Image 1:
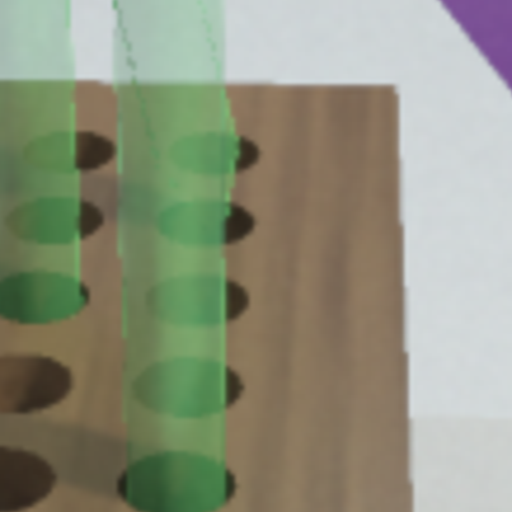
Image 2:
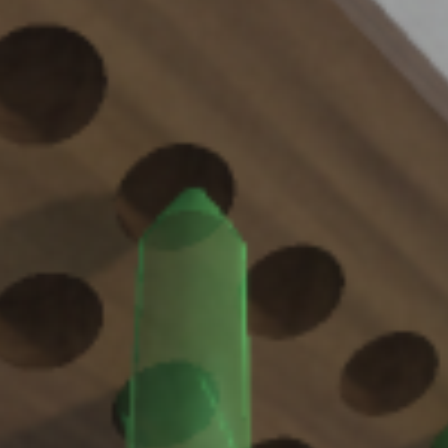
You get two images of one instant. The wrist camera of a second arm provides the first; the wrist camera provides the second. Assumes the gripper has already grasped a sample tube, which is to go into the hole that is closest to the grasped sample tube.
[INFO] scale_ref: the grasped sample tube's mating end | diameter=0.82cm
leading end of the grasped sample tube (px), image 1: [215, 224]
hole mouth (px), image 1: [205, 222]
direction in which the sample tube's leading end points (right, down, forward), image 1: [0.25, 0.94, 0.24]
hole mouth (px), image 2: [175, 198]
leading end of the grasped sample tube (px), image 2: [193, 198]
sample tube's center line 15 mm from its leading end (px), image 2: [191, 318]
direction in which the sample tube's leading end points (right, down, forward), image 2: [-0.04, -0.72, 0.70]
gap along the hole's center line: 0 mm
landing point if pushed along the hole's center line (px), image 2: [192, 196]
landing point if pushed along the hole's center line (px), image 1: [215, 227]

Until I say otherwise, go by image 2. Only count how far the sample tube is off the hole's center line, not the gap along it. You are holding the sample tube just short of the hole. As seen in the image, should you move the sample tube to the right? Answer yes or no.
No

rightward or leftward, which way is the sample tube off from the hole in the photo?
rightward

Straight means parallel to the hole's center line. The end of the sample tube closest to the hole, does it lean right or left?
It leans right.

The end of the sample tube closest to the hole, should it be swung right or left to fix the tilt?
It should be swung left.

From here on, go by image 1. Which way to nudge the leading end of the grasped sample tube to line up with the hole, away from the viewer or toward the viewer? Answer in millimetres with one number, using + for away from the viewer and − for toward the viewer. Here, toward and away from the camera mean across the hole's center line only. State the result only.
1
